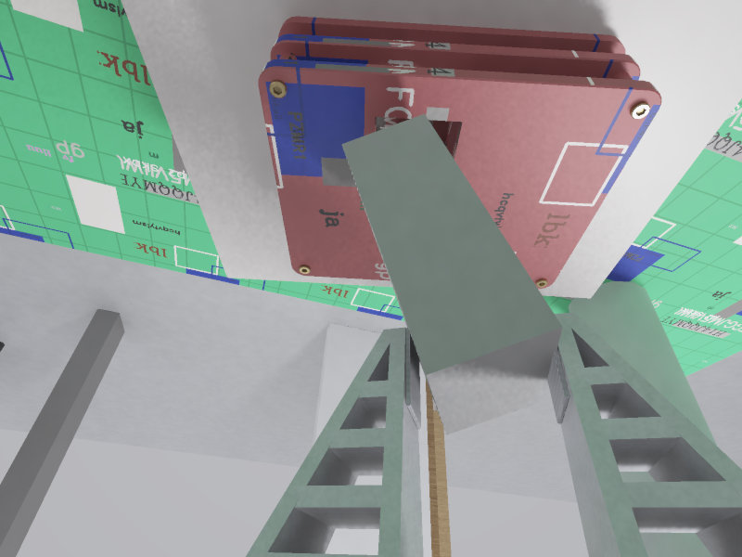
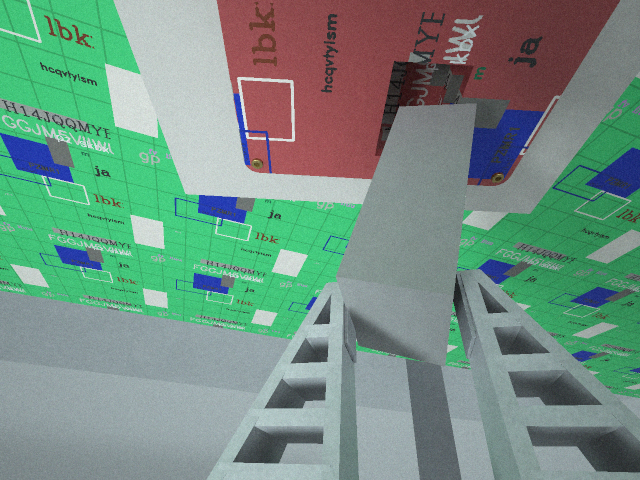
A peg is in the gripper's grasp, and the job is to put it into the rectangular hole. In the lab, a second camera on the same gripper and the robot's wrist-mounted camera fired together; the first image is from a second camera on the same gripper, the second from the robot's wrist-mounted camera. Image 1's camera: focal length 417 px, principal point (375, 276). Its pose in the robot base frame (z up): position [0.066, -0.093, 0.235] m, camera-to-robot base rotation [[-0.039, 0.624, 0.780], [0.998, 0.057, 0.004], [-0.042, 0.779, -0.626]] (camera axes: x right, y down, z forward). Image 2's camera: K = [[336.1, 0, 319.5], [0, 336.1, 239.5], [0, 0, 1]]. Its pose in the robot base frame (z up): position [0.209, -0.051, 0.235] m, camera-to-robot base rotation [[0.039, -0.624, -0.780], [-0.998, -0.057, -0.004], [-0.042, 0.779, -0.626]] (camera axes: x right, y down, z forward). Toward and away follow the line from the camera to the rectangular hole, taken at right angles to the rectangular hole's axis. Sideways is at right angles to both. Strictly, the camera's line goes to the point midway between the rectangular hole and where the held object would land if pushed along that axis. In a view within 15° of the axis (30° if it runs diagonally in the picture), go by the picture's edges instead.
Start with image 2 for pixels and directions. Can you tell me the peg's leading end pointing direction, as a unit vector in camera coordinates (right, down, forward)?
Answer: [0.33, -0.75, 0.57]

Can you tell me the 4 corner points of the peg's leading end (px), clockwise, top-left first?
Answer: (399, 106), (476, 103), (466, 190), (403, 187)

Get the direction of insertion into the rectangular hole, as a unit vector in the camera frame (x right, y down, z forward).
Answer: [0.04, -0.78, 0.63]

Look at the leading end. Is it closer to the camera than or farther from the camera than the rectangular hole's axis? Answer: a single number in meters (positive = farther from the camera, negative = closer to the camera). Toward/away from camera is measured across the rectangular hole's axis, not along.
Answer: 0.008

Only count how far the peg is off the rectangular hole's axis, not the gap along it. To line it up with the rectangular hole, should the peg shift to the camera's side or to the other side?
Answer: the camera's side

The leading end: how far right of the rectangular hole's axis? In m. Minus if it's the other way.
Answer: 0.002

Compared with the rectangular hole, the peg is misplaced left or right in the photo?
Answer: Right

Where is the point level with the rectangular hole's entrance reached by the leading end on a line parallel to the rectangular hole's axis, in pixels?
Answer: (429, 131)

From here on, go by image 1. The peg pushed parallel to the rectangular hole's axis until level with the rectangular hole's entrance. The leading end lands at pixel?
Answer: (395, 154)

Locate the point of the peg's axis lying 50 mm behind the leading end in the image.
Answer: (462, 321)

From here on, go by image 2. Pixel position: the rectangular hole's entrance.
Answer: (418, 116)

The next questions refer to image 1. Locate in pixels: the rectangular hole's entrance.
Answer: (412, 171)

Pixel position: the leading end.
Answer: (395, 178)

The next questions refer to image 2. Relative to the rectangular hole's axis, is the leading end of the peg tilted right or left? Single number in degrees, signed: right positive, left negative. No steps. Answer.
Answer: 16

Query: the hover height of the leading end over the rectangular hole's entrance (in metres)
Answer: 0.012 m

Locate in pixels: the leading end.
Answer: (435, 151)

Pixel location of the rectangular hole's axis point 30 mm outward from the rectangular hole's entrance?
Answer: (433, 172)

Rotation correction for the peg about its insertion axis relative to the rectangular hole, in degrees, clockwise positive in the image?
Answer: +16

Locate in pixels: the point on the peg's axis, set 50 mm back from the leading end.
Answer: (408, 269)

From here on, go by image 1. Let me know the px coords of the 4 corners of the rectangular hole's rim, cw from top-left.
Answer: (375, 116), (462, 121), (442, 214), (371, 210)

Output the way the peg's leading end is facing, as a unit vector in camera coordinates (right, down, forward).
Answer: [-0.25, -0.74, 0.62]

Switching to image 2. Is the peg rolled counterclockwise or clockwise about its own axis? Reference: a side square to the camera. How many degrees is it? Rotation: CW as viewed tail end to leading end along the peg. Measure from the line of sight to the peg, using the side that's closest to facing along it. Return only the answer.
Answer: counterclockwise, 9°
